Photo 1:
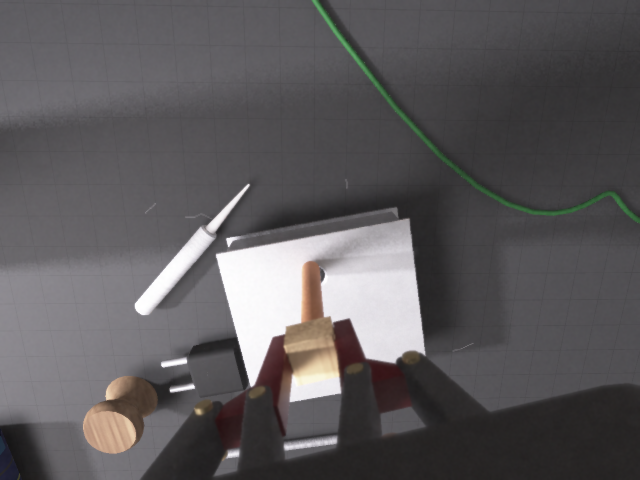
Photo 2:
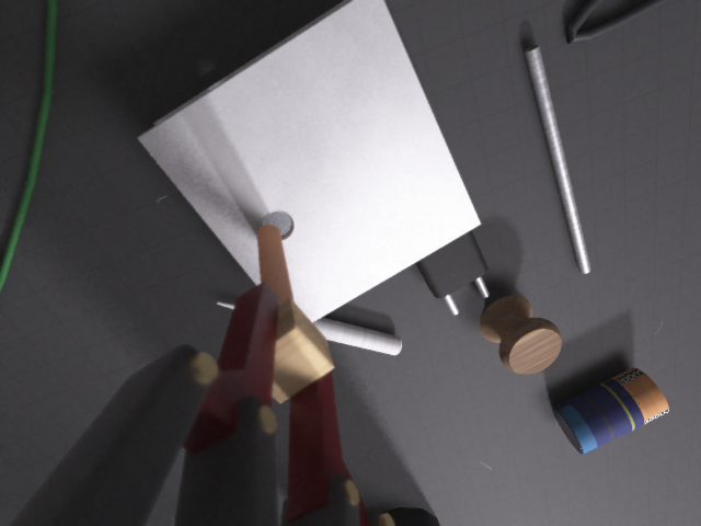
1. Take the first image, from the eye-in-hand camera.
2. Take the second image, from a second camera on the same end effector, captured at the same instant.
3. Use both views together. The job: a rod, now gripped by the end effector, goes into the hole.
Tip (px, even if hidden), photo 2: (268, 234)
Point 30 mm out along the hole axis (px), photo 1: (316, 300)
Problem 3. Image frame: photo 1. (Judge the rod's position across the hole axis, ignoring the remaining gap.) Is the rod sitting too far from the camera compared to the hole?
No
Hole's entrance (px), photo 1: (314, 277)
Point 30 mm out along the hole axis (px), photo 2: (281, 258)
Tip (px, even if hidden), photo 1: (310, 269)
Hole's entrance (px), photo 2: (277, 225)
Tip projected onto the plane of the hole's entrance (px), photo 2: (268, 234)
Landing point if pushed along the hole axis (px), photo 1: (310, 268)
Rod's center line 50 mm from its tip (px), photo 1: (312, 313)
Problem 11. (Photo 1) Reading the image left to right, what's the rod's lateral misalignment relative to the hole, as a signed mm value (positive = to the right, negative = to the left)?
-2.0 mm
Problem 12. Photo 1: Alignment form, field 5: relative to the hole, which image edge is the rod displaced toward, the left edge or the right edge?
Left edge
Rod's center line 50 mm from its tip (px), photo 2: (277, 296)
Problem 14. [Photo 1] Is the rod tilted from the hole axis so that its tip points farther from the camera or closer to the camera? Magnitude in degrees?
Closer, 2 degrees
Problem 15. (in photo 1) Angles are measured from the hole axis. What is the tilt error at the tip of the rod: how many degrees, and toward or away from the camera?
2° toward the camera
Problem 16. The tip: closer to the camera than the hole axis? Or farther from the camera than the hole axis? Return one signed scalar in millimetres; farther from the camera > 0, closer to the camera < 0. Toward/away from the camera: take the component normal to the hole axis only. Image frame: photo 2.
3.5
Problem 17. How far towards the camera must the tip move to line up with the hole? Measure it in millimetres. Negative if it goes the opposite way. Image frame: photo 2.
3.5
